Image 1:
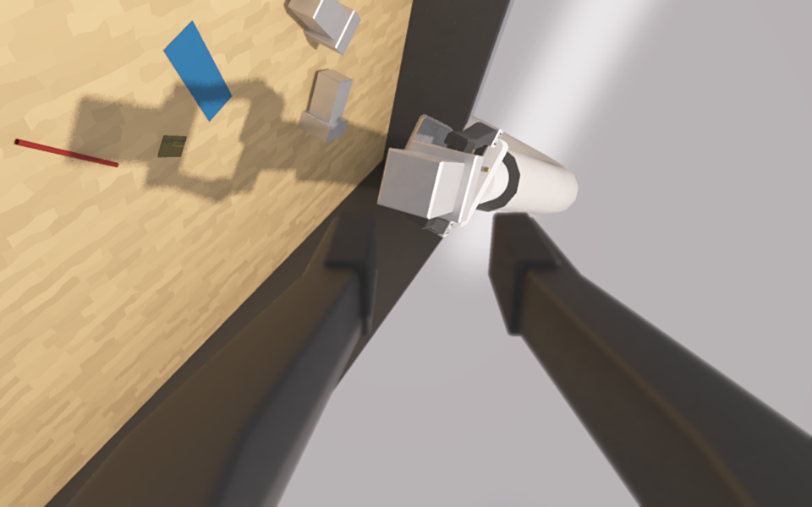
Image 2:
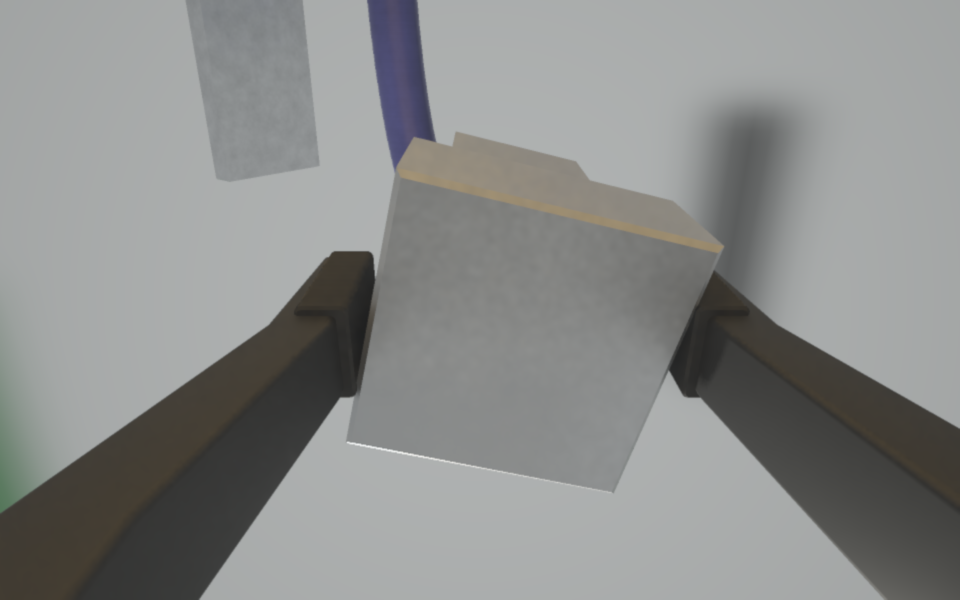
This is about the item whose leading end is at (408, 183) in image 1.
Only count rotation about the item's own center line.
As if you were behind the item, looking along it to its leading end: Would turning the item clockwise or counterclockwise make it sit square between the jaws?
Counterclockwise

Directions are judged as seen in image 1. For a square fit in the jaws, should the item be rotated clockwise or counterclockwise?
Clockwise

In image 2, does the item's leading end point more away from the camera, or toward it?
Away

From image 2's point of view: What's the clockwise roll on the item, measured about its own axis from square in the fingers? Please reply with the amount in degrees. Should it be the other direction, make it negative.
14
